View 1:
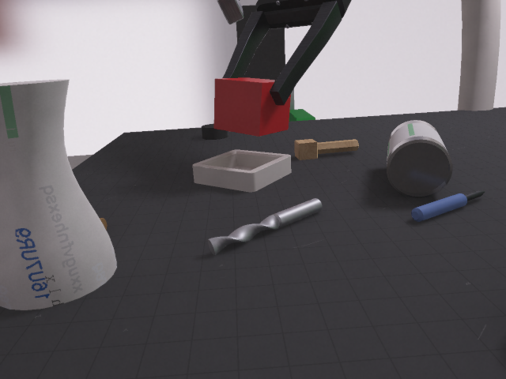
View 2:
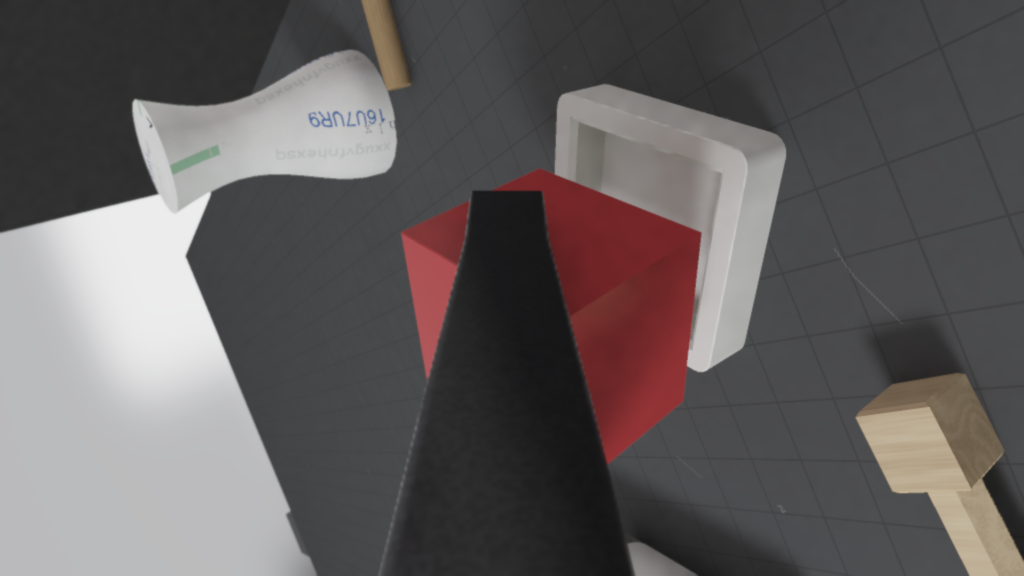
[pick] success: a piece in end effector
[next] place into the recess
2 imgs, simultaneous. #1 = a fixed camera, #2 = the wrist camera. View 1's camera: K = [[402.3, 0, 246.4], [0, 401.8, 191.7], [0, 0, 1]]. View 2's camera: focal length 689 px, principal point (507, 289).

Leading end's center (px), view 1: (251, 129)
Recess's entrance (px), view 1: (242, 159)
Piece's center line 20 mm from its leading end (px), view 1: (252, 109)
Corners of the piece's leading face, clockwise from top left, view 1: (213, 128), (245, 123), (288, 129), (259, 136)
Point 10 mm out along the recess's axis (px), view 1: (241, 150)
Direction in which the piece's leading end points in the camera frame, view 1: [-0.04, 0.95, 0.32]
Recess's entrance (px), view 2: (630, 230)
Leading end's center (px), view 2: (611, 283)
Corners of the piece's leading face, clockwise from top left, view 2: (540, 167), (702, 231), (683, 400), (546, 319)
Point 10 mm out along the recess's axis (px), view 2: (608, 239)
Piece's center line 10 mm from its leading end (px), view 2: (587, 298)
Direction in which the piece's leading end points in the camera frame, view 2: [0.74, -0.42, 0.52]
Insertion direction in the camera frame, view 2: [0.78, -0.33, 0.53]
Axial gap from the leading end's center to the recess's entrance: 27.8 mm
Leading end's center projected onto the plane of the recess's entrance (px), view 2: (675, 253)
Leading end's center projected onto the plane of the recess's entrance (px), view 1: (253, 155)
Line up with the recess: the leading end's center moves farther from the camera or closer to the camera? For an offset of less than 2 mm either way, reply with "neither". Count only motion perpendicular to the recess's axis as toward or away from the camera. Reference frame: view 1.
Closer
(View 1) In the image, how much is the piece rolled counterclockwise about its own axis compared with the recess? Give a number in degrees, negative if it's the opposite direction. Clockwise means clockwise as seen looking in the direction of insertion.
0
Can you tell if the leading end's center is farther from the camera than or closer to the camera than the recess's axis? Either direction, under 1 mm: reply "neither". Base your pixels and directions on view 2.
Closer
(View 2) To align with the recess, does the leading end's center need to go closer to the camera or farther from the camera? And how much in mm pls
14.2 mm farther
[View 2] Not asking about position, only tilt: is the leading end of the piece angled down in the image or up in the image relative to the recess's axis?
Up
